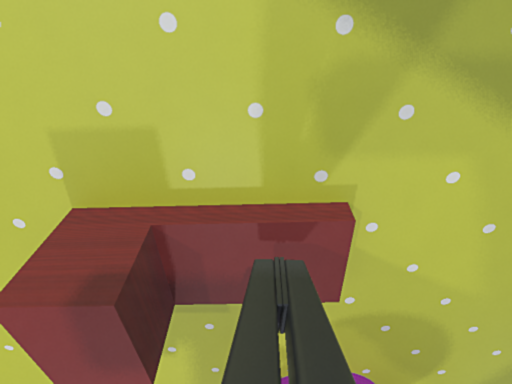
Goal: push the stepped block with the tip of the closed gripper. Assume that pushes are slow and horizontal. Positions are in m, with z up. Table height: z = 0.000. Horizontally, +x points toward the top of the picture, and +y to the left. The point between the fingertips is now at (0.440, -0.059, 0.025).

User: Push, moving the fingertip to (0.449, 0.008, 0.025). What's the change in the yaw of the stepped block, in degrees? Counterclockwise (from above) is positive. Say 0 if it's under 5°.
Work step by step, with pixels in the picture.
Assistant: The push goes from (277, 271) to (79, 252).
In the picture, it goes mostly left.
The center of mass is at (165, 279). Projected to the push's height, it's at (159, 295).
The push's line passes above the center of mass.
Pushing left, above the center of mass, turns it counterclockwise.
Answer: 29
